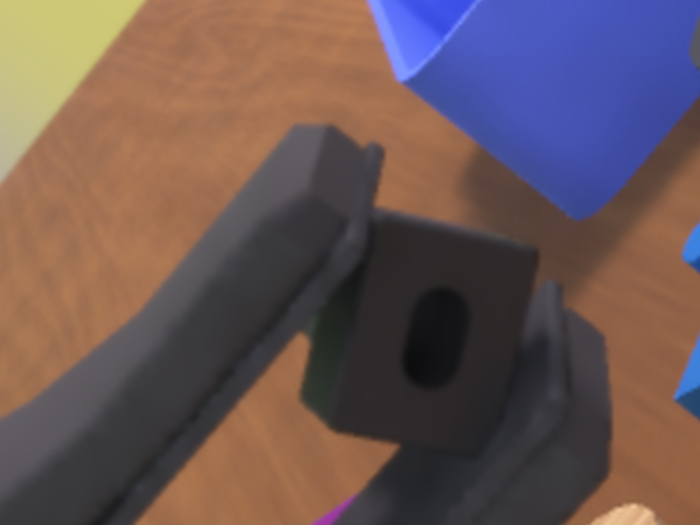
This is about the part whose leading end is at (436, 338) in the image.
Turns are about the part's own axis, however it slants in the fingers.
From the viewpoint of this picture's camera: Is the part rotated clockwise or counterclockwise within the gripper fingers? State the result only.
counterclockwise
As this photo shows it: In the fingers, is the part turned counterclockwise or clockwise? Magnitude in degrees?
24° counterclockwise
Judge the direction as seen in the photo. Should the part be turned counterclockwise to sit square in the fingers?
no
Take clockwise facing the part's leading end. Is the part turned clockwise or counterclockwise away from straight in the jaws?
counterclockwise
